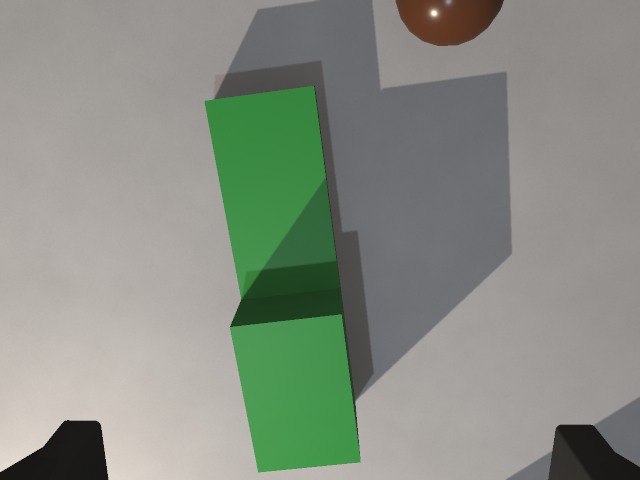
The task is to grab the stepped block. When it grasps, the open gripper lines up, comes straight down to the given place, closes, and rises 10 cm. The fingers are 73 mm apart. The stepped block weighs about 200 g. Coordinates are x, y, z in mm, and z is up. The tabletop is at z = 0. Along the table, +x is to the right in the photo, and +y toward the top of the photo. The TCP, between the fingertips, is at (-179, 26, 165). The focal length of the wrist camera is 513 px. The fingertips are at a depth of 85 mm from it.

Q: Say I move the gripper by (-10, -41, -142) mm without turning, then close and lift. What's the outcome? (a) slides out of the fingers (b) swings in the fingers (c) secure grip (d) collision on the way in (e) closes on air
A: c
